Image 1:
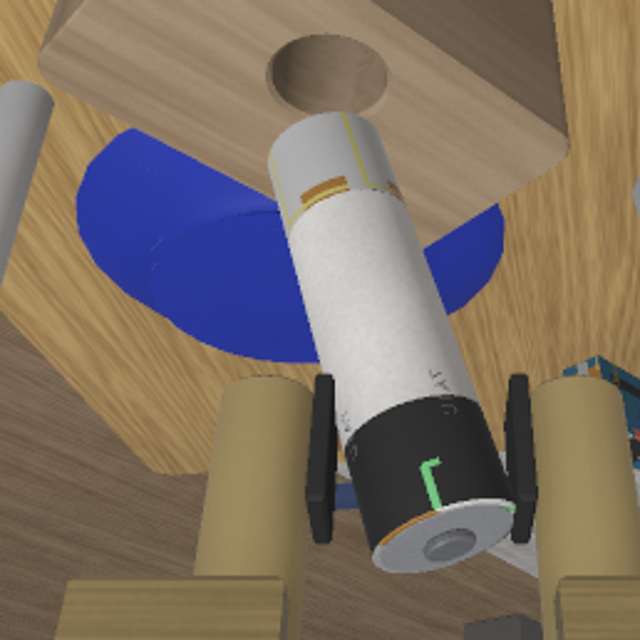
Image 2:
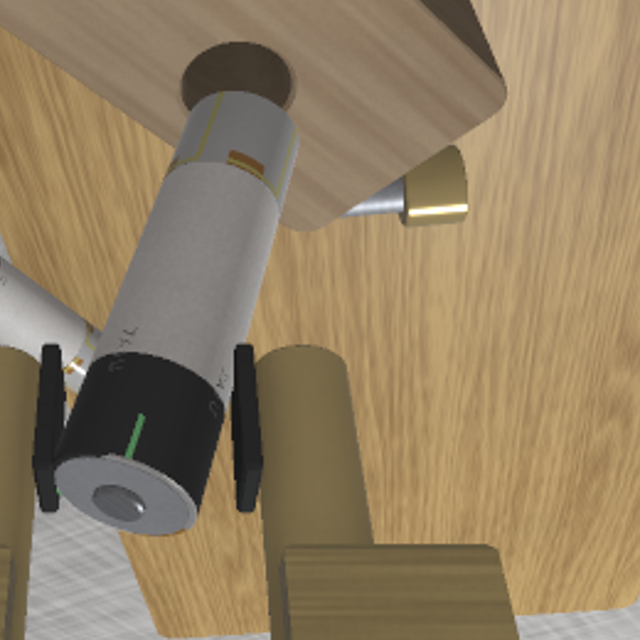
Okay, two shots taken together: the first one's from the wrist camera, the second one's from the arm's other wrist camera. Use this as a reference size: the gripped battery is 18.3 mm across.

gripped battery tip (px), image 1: x=324, y=153
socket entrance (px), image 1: x=329, y=81
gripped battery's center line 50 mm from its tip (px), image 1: x=412, y=429
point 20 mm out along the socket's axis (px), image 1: x=321, y=174
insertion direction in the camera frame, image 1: [0.00, -0.79, 0.62]
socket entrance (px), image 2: x=236, y=90
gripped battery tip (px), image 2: x=243, y=133
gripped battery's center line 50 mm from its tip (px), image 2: x=156, y=391
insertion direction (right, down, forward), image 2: [0.00, -0.68, 0.73]
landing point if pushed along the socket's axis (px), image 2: x=237, y=80
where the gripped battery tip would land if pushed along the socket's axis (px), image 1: x=329, y=90
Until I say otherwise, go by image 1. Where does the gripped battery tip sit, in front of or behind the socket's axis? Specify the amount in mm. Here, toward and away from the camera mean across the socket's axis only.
behind, 2.0 mm
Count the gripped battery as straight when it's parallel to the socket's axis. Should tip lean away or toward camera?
toward
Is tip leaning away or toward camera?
away
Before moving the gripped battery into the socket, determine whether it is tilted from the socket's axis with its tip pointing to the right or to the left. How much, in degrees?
left, 16.1°
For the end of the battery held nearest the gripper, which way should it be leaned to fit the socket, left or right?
left
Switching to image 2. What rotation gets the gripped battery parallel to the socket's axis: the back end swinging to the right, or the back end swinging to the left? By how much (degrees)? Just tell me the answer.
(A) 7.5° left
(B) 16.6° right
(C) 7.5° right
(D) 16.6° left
B
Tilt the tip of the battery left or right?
Left
